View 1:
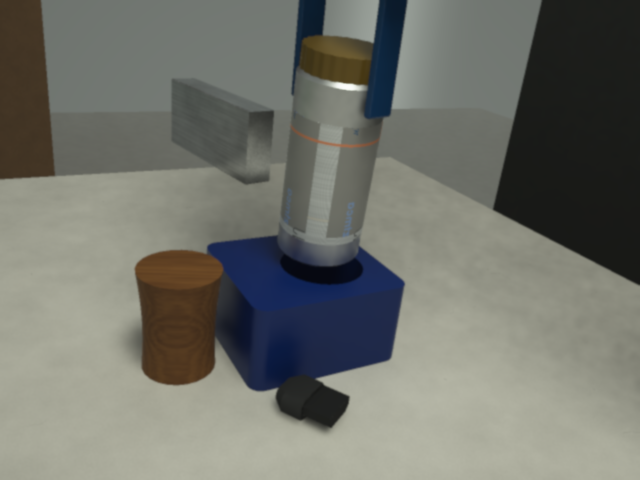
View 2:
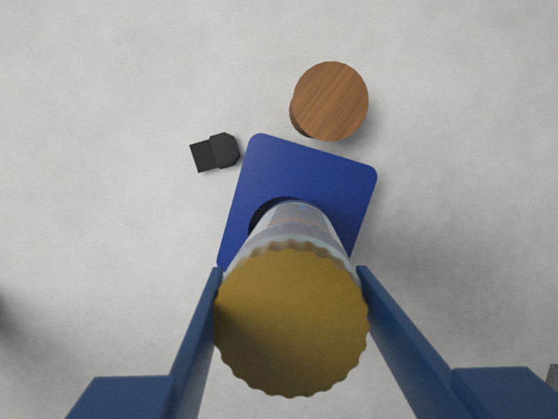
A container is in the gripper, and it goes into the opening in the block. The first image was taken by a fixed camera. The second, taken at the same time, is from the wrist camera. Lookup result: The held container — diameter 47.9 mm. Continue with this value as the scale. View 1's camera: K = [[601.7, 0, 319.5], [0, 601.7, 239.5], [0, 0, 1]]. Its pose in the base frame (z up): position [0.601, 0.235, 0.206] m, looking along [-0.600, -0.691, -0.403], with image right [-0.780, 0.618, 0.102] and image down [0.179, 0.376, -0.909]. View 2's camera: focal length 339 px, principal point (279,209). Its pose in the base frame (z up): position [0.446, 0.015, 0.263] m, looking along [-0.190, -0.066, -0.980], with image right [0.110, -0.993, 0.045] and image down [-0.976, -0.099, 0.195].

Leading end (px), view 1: (317,246)
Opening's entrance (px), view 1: (321,264)
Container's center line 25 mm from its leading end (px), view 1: (323,209)
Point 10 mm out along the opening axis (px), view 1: (323,249)
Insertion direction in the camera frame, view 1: [-0.10, 0.91, 0.40]
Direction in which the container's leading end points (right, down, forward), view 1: [-0.13, 0.85, 0.50]
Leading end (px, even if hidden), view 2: (294,237)
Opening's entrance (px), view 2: (285,233)
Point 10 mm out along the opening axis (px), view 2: (286,237)
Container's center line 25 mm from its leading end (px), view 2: (294,247)
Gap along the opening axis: 10.0 mm
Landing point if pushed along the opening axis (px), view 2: (293,233)
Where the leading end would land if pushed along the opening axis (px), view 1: (315,261)

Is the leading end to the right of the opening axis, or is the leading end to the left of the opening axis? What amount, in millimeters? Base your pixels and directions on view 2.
4.9 mm right

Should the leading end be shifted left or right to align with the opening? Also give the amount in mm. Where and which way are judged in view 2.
4.9 mm left

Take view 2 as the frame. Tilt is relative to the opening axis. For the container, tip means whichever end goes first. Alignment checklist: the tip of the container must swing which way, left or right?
left

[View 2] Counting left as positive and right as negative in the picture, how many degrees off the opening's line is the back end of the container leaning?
4.8°

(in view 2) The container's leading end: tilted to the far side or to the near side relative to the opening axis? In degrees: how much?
4.9 degrees to the far side
